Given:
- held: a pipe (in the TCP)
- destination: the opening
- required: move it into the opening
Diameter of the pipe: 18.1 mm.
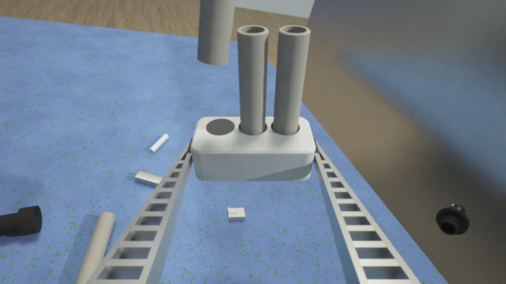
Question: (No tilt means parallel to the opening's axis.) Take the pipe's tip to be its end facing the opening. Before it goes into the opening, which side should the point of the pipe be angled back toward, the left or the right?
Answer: It should be angled back toward the right.

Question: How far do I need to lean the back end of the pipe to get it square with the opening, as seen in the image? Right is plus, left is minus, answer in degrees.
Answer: -11°

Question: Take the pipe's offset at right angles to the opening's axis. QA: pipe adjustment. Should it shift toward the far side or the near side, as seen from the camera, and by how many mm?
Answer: Far side, 6.6 mm

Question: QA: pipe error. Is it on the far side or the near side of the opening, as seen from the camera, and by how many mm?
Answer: Near side, 6.6 mm

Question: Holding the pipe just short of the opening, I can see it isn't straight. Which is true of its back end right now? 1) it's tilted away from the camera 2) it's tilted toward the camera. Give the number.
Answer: 1

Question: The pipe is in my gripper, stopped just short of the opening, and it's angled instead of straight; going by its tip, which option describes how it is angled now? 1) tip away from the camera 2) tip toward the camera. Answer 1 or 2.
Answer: 2

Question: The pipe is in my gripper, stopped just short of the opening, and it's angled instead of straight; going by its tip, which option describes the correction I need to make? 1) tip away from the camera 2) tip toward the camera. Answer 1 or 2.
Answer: 1
